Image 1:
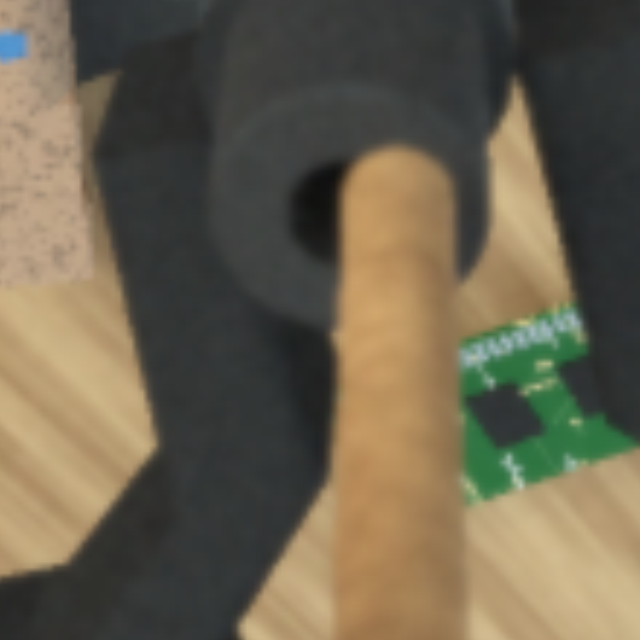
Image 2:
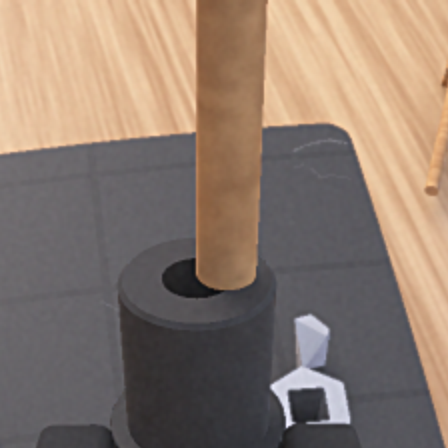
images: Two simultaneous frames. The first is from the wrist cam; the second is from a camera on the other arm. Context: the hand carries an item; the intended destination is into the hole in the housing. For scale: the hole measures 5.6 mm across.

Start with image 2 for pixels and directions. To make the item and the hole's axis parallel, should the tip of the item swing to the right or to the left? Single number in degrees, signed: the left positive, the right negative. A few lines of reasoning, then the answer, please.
Tip at (226, 272)
20 mm back along its center line: (231, 34)
If it were straight, that would be at (229, 34)
The difference has a component of 1.8 px to the right
At about 14.85 px/mm, that's 1.8 / 14.85 = 0.1 mm
Its back end leans asin(0.1 / 20) = 0° that way
Answer: 0
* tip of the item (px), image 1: (398, 196)
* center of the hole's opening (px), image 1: (349, 214)
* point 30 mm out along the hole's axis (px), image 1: (335, 622)
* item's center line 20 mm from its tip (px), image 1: (399, 446)
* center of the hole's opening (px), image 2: (196, 277)
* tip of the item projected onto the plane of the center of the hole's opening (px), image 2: (226, 274)
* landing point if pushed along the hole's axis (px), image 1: (398, 194)
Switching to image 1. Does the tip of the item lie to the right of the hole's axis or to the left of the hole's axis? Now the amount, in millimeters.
right, 2.1 mm
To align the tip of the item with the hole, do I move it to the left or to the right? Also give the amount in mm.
left, 2.1 mm
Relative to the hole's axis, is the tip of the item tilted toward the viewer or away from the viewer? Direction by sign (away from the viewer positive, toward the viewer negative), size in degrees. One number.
0
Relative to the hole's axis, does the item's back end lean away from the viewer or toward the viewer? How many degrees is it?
0 degrees
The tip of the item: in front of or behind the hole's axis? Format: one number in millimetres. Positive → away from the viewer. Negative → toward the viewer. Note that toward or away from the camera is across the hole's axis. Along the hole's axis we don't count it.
-1.1
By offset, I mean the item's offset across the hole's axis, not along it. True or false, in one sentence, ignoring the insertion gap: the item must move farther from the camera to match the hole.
True, it must move farther from the camera.
